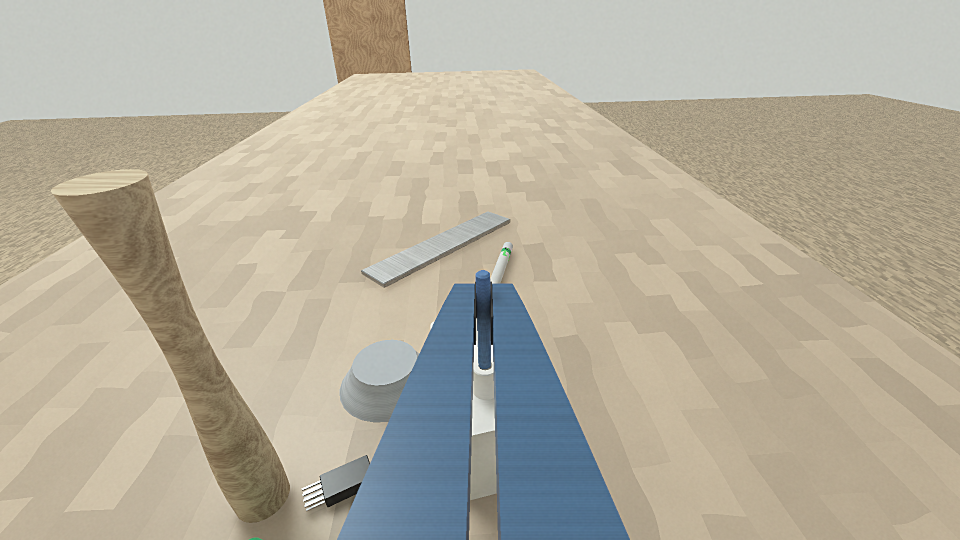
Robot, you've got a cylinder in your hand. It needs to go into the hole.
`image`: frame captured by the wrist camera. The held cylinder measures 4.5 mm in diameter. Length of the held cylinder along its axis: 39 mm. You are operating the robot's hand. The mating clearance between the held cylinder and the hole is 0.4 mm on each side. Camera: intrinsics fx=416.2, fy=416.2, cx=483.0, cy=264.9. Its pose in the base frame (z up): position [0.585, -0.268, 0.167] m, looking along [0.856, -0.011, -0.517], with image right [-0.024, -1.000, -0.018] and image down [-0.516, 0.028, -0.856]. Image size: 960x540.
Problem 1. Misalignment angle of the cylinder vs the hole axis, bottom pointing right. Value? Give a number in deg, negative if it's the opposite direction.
0

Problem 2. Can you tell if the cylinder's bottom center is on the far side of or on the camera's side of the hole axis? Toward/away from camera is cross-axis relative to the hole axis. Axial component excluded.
camera's side

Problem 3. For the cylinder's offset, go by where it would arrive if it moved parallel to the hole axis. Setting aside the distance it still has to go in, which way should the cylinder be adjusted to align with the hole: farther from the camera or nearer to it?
Farther

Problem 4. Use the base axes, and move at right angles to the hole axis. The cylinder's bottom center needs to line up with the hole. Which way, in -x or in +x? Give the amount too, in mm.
7.7 mm +x

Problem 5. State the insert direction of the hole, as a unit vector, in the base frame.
[0.00, 0.00, -1.00]

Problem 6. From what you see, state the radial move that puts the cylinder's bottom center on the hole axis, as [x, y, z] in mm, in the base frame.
[7.7, -0.3, 0.0]

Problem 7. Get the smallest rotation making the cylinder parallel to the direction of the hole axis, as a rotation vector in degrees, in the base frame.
[0, 0, 0]

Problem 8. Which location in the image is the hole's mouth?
[485, 365]

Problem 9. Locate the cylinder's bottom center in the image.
[484, 365]

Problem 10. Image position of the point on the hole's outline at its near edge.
[485, 370]

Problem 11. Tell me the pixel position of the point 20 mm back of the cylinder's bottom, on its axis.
[483, 321]

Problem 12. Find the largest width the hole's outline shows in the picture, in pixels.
14

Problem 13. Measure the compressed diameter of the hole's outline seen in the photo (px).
10

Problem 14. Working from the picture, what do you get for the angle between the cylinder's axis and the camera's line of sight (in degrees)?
45

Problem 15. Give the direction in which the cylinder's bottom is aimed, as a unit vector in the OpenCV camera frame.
[0.02, 0.86, 0.52]

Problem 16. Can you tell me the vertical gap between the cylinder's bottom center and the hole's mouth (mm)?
7.2

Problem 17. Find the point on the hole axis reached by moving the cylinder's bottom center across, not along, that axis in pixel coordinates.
[485, 350]

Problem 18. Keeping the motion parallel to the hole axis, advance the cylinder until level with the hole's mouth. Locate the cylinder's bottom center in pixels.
[485, 380]
